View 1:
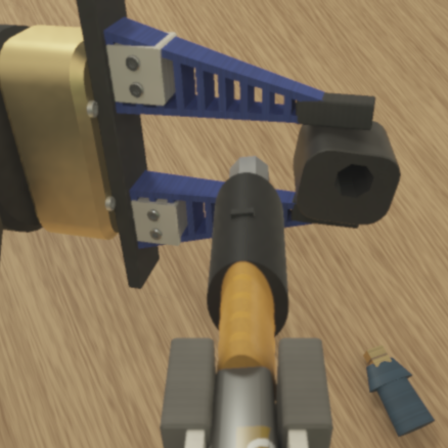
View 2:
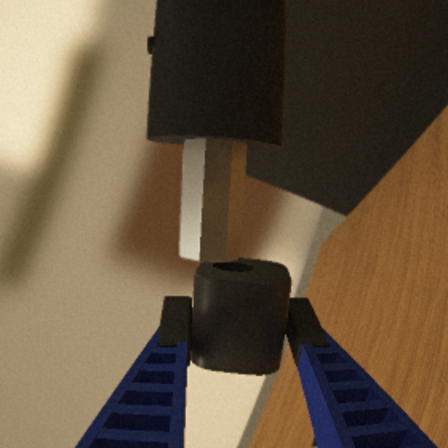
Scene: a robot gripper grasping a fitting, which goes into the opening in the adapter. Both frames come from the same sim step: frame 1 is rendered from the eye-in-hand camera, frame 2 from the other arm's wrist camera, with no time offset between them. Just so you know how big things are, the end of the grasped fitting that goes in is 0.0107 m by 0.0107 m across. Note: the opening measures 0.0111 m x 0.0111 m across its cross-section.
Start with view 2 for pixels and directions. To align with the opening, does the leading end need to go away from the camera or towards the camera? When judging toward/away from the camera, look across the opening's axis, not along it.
Away
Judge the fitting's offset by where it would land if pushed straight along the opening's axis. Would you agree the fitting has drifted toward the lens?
Yes
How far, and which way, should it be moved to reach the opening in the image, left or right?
5.6 mm right
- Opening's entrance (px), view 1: (353, 181)
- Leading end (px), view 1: (249, 172)
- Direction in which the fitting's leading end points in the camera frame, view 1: [0.01, -0.67, 0.75]
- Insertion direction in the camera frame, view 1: [0.01, -0.67, 0.75]
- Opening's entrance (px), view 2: (233, 266)
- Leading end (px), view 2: (208, 256)
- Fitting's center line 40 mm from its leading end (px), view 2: (220, 43)
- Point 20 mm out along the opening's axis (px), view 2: (238, 192)
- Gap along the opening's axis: 0.0086 m
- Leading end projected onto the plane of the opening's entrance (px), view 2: (205, 300)
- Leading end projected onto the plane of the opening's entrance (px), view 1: (249, 157)
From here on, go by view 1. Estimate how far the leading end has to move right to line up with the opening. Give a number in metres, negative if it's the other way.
0.0296
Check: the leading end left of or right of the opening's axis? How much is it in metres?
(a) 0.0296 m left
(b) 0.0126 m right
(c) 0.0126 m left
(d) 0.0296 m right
a
